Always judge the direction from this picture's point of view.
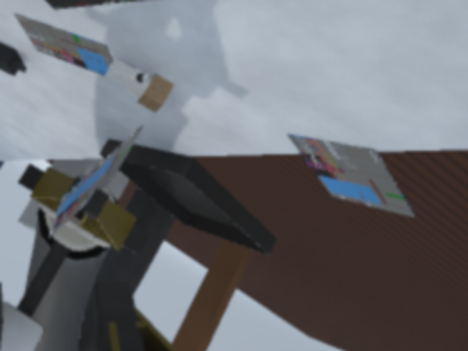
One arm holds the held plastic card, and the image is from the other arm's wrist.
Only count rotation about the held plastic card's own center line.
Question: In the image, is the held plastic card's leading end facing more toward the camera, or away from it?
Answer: Toward

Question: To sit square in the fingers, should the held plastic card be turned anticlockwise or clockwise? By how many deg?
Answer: Anticlockwise, 16 degrees

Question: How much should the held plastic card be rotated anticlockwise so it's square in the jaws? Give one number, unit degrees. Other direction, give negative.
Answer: 16
